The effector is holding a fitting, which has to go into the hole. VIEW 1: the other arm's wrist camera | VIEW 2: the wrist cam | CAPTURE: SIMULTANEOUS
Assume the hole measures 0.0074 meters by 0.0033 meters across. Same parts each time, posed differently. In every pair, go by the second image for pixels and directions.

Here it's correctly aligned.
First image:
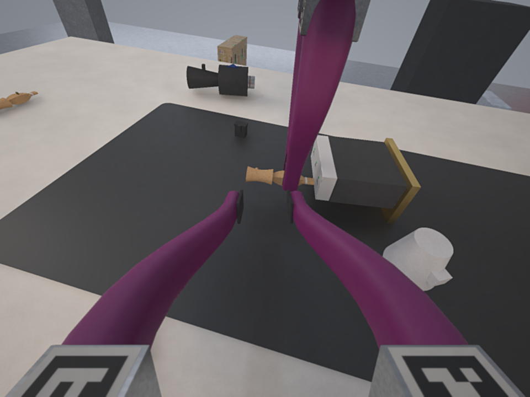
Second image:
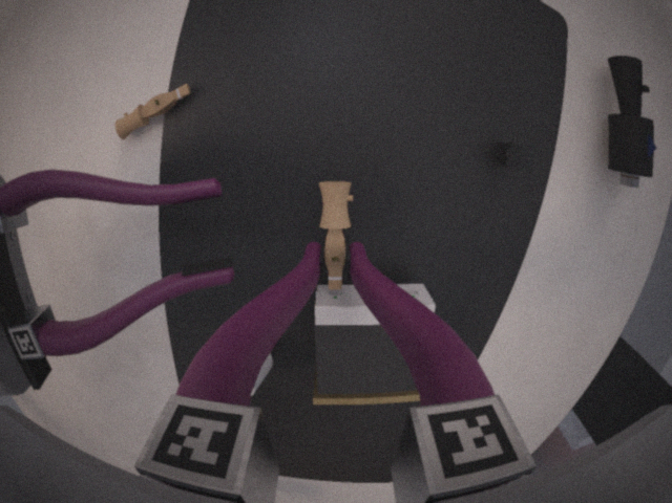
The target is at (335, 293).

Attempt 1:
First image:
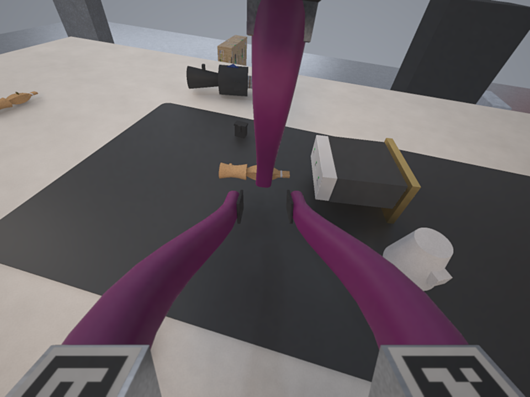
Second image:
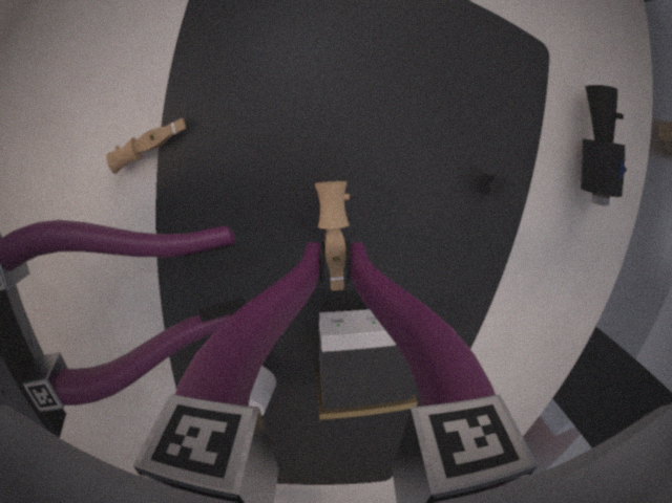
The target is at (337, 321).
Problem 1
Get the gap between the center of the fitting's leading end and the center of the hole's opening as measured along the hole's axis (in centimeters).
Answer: 2.28 cm

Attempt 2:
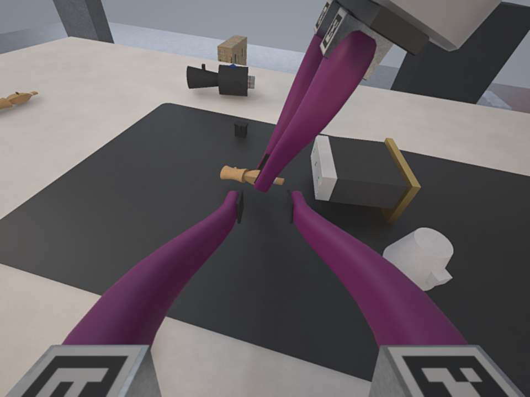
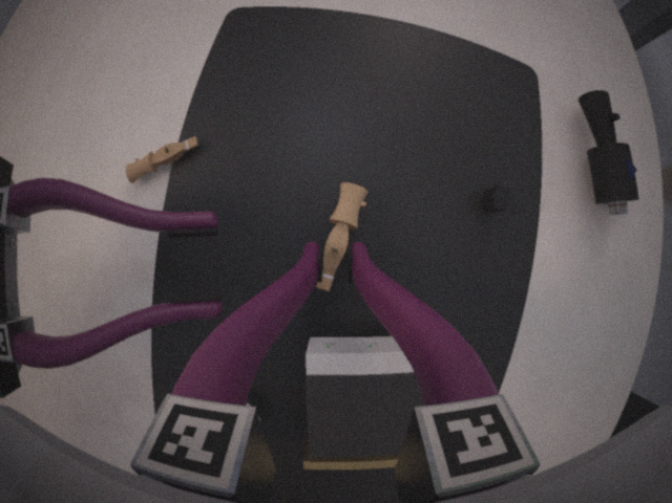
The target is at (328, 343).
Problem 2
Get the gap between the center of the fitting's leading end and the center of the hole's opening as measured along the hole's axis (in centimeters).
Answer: 2.68 cm

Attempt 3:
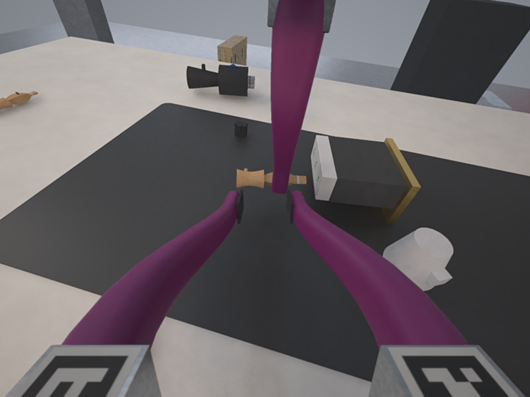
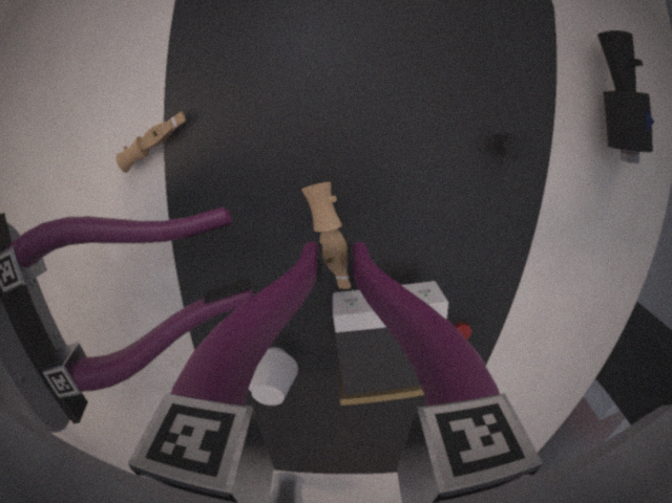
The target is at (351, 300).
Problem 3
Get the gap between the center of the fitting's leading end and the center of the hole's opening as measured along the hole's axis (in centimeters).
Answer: 0.97 cm

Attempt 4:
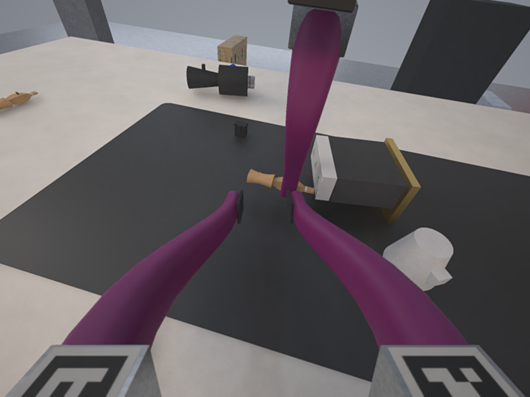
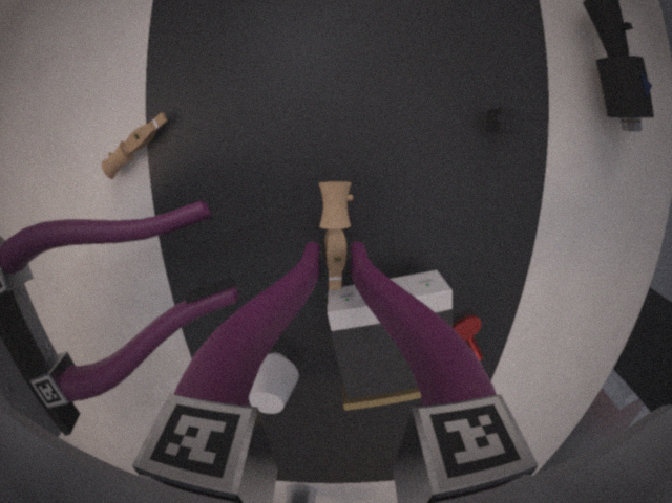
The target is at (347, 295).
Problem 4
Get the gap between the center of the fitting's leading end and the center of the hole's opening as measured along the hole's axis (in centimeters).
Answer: 0.20 cm

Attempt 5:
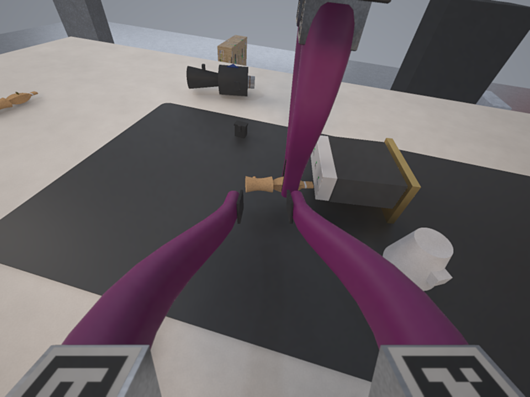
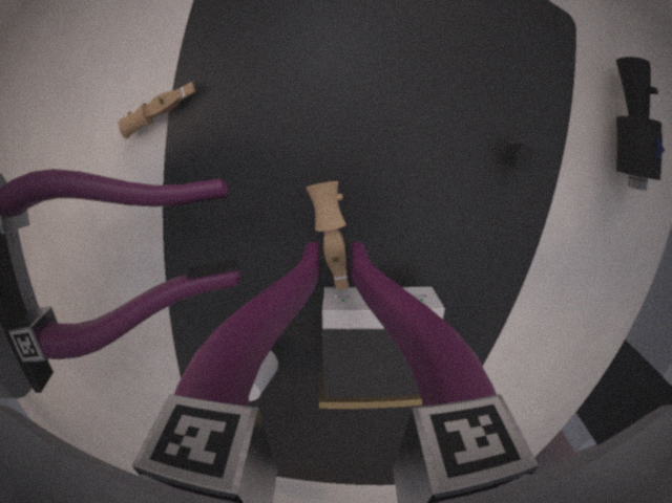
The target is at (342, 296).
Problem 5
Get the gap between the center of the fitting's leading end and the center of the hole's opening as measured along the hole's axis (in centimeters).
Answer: 0.31 cm
